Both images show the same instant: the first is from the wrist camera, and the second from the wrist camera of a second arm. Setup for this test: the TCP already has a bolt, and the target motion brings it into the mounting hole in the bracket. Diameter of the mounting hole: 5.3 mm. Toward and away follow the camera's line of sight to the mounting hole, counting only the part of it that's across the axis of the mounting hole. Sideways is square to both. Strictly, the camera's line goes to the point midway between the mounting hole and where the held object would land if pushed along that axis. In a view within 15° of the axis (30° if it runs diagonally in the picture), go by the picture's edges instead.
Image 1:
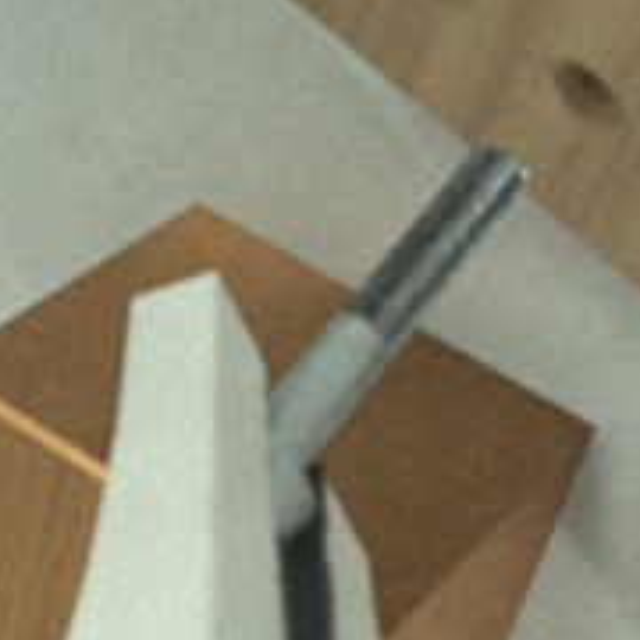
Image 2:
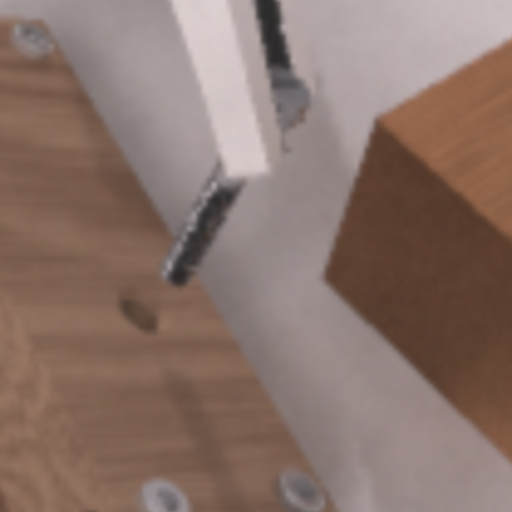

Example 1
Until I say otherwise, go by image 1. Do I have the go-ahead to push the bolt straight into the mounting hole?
No. Tilt the bolt's back end 5° toward the top of the picture and 5° away from the viewer, pivoting on its tip. Shift the bolt 0.6 mm toward the bottom of the picture. Then guide it straight in.
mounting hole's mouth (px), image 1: [579, 104]
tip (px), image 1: [501, 167]
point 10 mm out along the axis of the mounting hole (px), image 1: [475, 207]
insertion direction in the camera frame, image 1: [0.67, -0.64, 0.38]
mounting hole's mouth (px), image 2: [143, 311]
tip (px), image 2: [173, 276]
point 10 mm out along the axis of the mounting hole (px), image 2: [187, 256]
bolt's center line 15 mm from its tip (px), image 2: [227, 179]
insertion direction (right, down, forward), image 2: [-0.43, 0.68, 0.59]
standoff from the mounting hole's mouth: 7.0 mm
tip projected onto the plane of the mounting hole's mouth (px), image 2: [143, 314]
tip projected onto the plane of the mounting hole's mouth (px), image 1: [574, 95]
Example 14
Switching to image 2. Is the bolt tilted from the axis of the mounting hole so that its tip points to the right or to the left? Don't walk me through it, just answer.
right
